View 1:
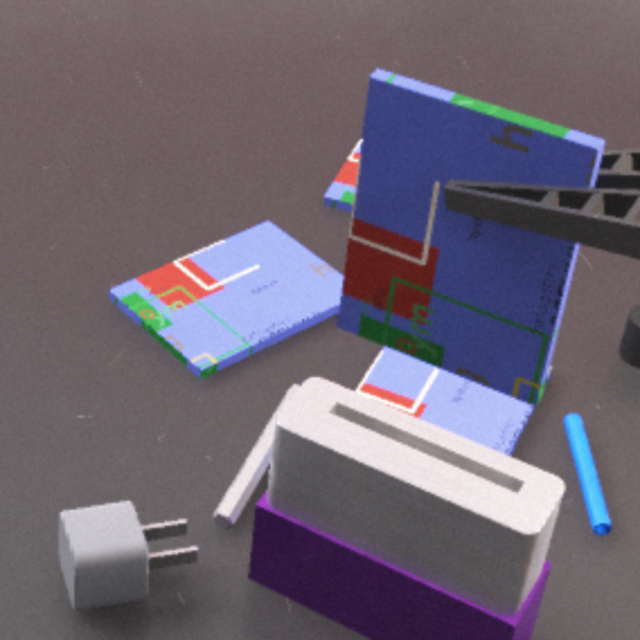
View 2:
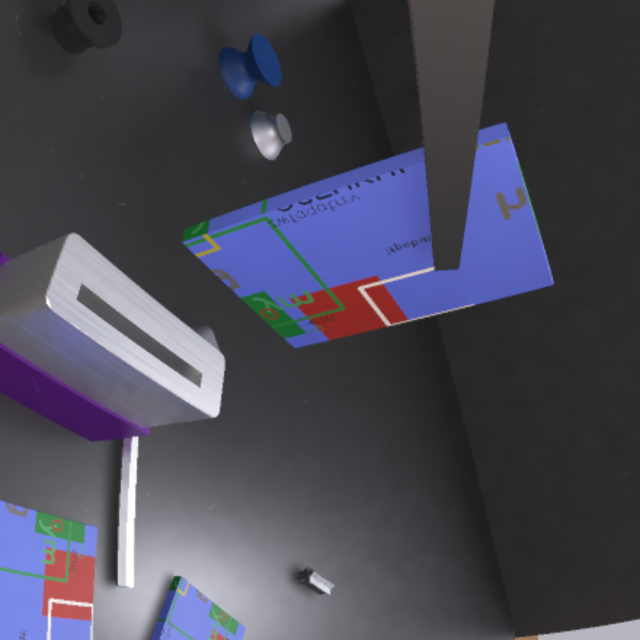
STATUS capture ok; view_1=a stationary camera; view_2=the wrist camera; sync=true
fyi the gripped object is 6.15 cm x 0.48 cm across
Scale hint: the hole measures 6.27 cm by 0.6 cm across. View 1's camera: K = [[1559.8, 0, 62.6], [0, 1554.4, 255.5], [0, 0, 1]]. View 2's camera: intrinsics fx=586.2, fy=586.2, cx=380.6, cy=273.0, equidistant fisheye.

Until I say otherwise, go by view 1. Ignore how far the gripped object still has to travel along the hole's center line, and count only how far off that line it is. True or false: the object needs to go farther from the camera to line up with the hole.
True
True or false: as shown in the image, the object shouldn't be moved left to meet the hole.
True
